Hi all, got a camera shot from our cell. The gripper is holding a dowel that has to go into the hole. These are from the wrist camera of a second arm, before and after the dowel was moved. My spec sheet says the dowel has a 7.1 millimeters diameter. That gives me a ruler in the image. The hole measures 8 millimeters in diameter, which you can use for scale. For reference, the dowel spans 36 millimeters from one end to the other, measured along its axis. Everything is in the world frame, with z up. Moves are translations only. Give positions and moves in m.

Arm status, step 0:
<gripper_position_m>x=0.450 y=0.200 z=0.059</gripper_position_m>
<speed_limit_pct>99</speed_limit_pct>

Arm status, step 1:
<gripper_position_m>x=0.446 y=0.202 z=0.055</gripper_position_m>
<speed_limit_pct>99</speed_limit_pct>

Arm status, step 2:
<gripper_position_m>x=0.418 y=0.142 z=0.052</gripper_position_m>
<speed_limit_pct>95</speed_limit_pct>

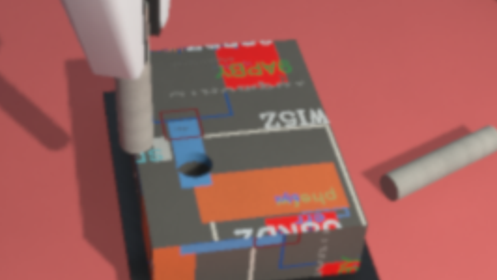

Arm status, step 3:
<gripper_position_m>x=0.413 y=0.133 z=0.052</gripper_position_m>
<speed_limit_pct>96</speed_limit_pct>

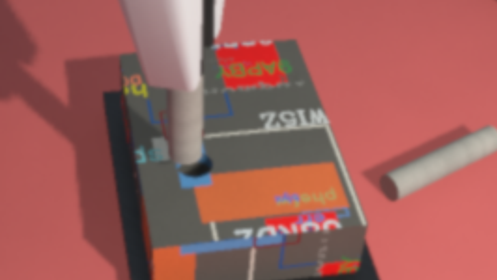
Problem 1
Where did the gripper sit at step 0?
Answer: x=0.450 y=0.200 z=0.059

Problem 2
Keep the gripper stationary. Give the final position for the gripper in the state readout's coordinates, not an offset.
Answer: x=0.413 y=0.133 z=0.052
